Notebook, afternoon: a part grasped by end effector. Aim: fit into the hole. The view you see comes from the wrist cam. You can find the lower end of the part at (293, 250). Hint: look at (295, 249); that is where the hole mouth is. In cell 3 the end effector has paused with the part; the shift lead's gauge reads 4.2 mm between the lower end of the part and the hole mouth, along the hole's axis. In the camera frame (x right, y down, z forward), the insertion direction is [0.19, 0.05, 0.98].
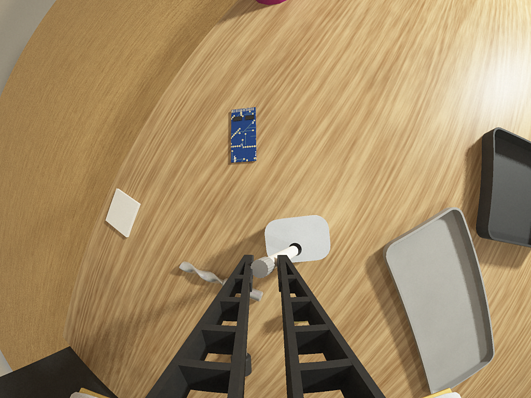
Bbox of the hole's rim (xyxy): [288, 242, 301, 256]
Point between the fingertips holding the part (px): (265, 259)
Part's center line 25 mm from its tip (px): (284, 255)
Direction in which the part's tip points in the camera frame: [0.37, 0.05, 0.93]
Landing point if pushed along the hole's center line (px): (293, 250)
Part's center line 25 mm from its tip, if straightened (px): (290, 255)
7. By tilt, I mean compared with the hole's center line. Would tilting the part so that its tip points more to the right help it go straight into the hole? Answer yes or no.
no
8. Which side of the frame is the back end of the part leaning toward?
Left
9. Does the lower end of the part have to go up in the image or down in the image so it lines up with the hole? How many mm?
Up, 0.5 mm
